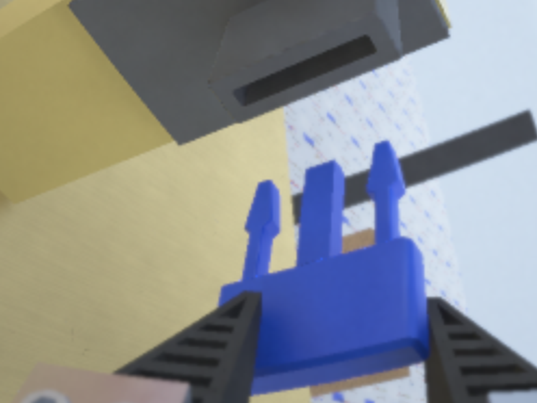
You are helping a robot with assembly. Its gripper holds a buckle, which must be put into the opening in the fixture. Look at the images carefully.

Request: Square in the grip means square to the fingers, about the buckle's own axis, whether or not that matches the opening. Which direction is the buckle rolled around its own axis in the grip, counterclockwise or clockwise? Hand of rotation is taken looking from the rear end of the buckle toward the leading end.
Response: Counterclockwise
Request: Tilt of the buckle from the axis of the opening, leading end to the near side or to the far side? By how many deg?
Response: 0°
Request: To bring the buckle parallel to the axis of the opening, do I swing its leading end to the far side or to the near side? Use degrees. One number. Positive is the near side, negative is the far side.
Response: 0
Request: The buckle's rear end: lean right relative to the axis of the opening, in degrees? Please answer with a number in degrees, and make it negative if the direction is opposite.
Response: 0
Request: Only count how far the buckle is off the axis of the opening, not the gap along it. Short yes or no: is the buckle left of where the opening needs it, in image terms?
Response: No
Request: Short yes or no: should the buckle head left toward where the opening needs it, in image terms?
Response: Yes
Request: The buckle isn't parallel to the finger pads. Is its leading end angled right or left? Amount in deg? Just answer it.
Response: 0°
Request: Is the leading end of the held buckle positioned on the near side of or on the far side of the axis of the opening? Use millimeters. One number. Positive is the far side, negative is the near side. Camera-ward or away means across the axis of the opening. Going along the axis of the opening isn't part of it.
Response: 10.5
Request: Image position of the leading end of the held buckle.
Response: (325, 169)
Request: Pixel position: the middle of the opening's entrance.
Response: (302, 72)
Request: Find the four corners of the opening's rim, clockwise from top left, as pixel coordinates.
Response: (230, 91), (367, 33), (378, 51), (242, 107)
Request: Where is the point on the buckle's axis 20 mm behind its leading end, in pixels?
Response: (319, 248)
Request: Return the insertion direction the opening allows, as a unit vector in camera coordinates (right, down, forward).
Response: [0.04, -0.55, 0.83]
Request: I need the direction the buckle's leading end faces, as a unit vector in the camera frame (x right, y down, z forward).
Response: [0.04, -0.55, 0.83]
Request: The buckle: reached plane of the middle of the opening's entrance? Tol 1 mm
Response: No
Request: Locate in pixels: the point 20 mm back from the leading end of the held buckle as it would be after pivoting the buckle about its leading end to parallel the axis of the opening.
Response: (319, 248)
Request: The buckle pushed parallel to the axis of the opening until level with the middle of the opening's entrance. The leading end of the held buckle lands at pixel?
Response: (328, 114)
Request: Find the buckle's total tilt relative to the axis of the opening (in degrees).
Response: 0
